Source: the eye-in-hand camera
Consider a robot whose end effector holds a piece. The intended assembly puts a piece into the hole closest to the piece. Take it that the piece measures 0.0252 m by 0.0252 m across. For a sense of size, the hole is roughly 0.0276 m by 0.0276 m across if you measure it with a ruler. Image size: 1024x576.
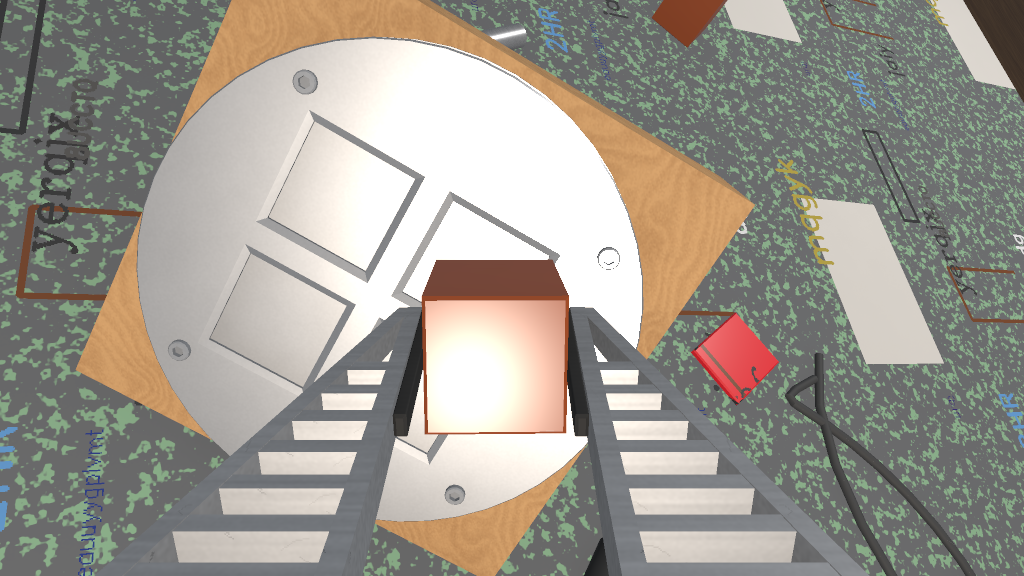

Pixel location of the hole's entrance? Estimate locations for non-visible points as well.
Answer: (474, 275)
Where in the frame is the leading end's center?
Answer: (494, 315)
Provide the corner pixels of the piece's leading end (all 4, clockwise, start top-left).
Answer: (439, 262), (549, 261), (547, 366), (441, 367)
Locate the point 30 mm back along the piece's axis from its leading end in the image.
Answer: (495, 355)
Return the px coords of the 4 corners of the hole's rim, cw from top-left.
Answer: (452, 201), (549, 257), (495, 345), (401, 293)
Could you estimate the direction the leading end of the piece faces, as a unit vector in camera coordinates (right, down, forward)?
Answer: [-0.03, -0.21, 0.98]
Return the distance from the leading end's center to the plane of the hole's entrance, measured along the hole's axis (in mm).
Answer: 25.0 mm
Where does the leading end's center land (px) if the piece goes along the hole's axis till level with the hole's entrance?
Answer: (501, 281)
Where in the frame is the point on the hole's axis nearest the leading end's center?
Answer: (463, 309)
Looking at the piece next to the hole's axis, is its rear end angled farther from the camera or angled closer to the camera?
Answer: closer
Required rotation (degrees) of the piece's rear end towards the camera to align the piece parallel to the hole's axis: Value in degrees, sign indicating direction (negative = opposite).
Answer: -7
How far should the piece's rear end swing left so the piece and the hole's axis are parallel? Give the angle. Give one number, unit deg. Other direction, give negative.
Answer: 3
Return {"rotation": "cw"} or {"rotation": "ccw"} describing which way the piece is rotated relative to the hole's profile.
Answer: {"rotation": "ccw"}
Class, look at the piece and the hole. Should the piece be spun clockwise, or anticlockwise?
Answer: clockwise
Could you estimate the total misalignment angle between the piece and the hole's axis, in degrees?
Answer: 7°
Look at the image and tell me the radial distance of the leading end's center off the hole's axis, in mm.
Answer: 7.0 mm
